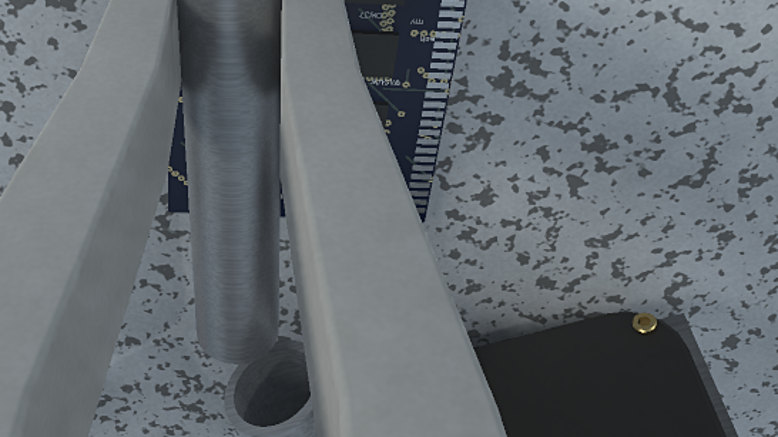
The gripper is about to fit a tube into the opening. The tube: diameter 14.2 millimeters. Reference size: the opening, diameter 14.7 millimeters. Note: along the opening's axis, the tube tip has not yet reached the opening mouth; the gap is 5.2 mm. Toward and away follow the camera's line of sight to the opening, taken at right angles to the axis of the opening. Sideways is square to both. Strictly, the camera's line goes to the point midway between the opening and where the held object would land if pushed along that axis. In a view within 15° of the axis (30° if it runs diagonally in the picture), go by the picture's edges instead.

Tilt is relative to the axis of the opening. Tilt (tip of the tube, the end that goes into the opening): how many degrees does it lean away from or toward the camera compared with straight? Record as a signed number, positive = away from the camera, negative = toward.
11°
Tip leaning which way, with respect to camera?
Away from the camera.
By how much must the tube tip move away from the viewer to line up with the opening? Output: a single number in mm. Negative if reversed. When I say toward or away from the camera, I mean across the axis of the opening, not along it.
-10.3
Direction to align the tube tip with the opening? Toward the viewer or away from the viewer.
toward
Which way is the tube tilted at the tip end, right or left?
Left
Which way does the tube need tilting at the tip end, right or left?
Right
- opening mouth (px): [274, 386]
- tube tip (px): [237, 329]
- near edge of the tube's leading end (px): [254, 360]
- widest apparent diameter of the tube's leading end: 82 px
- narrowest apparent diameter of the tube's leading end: 66 px
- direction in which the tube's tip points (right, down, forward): [0.00, 0.83, 0.55]
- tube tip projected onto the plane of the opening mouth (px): [249, 348]
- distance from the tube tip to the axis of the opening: 10.3 mm
